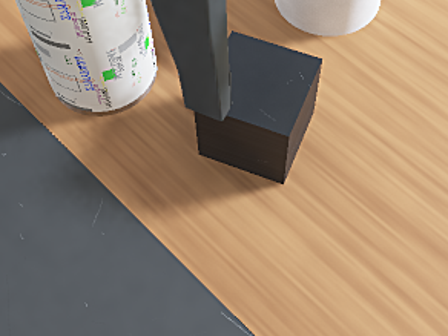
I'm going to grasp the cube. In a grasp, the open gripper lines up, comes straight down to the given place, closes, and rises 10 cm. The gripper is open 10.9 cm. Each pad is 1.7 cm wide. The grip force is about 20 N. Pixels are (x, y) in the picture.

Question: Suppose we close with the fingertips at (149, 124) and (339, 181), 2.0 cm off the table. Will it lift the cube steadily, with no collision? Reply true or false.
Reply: true
